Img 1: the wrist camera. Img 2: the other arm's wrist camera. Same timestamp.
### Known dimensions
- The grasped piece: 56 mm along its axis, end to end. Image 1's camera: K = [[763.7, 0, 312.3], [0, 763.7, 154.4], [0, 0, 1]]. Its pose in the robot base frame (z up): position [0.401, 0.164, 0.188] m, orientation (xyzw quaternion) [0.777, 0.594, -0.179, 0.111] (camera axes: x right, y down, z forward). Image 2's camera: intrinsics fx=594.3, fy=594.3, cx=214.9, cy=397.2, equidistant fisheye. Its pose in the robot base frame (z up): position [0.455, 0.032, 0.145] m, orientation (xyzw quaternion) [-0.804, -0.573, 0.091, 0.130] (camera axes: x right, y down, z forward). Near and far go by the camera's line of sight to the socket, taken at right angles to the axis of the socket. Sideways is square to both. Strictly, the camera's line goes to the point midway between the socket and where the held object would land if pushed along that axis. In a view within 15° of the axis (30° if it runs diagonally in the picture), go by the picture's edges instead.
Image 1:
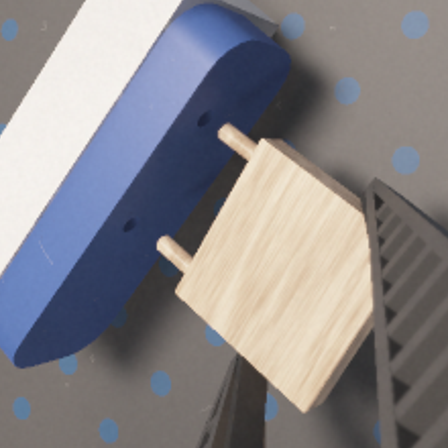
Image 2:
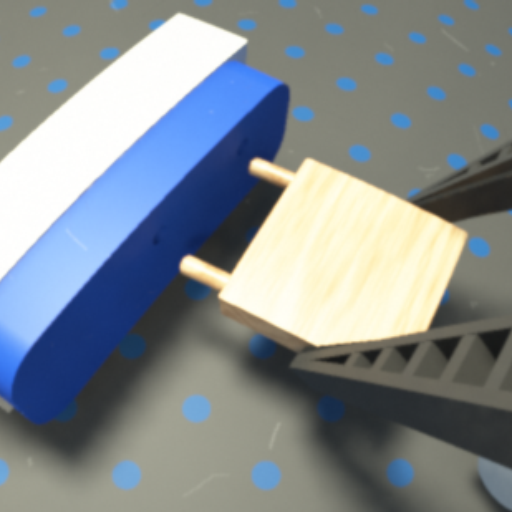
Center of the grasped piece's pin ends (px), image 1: (192, 186)
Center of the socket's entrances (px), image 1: (167, 172)
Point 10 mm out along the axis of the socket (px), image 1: (194, 198)
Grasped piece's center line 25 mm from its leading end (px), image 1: (263, 246)
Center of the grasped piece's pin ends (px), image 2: (219, 211)
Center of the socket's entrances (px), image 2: (203, 188)
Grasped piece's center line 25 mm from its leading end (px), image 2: (311, 253)
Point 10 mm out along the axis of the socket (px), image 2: (237, 207)
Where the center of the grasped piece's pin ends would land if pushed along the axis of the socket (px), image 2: (202, 202)
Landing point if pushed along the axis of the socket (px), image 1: (179, 173)

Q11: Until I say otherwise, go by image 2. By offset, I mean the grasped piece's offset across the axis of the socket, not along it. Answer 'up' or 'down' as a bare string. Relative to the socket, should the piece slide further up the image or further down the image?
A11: up

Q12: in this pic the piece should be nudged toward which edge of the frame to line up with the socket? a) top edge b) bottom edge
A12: a

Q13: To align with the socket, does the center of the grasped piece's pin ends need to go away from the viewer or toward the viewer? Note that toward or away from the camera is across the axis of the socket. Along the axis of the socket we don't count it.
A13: Toward

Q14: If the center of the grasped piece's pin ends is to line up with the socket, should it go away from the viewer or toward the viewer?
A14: Toward

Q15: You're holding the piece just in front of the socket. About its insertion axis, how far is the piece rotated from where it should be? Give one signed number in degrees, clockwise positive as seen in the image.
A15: -2.8°
